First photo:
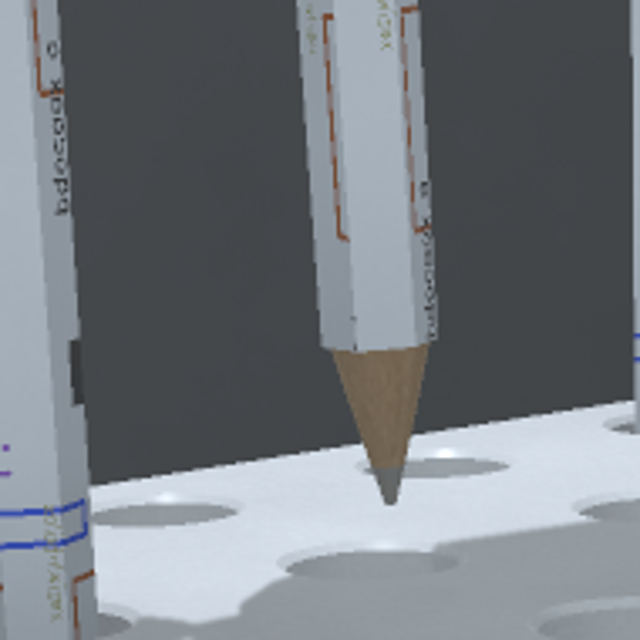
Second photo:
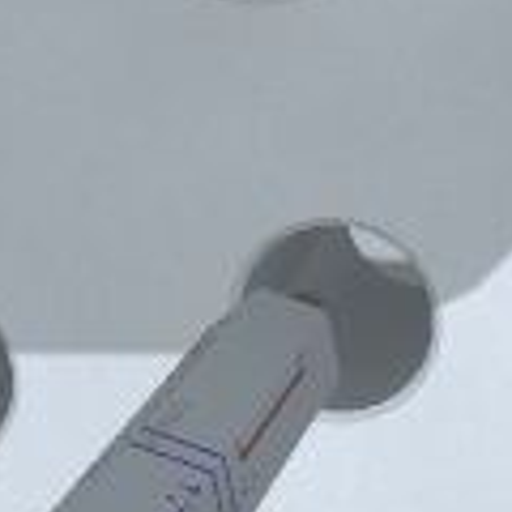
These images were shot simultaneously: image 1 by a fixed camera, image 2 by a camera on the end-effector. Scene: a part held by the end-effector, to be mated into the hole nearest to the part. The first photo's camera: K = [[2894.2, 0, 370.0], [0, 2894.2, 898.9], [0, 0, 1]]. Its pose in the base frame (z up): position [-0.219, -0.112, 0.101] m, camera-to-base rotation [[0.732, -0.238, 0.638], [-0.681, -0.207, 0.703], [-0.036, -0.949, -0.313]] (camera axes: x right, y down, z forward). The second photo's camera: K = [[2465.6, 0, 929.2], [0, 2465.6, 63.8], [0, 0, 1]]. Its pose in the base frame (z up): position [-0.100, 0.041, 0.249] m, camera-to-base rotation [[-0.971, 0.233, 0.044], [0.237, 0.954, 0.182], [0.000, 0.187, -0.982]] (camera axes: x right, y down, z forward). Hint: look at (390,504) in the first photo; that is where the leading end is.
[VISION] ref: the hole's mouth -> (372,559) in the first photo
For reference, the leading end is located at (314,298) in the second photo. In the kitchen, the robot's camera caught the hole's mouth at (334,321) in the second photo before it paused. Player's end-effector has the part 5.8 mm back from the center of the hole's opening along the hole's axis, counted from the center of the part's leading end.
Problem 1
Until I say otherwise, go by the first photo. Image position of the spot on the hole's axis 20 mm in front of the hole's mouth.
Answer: (364,346)

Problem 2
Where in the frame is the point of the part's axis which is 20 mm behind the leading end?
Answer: (376,287)

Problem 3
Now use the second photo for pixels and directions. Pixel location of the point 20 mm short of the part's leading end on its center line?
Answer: (259,373)

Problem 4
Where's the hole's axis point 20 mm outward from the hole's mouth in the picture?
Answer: (273,396)

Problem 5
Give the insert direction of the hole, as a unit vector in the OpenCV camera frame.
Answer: [0.00, -0.19, 0.98]

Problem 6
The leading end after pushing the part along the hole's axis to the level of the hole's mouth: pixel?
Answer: (331,279)

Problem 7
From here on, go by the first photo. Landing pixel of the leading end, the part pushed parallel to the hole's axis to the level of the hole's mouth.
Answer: (392,565)

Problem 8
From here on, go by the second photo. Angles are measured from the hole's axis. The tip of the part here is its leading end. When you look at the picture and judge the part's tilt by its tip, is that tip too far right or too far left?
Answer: The tip is too far left.

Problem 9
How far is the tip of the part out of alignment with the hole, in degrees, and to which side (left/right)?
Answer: 2 degrees, left

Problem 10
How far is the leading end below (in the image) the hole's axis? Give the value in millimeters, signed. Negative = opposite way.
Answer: -3.8

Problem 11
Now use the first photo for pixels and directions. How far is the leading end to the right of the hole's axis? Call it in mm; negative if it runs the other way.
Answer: 1.9

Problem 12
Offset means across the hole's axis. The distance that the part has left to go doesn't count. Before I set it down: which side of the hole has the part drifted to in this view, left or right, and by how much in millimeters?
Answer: Right, 1.9 millimeters

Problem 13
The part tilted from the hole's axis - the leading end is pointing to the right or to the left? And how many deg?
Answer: 2 degrees right

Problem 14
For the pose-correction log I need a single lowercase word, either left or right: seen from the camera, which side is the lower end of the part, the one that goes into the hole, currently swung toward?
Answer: right
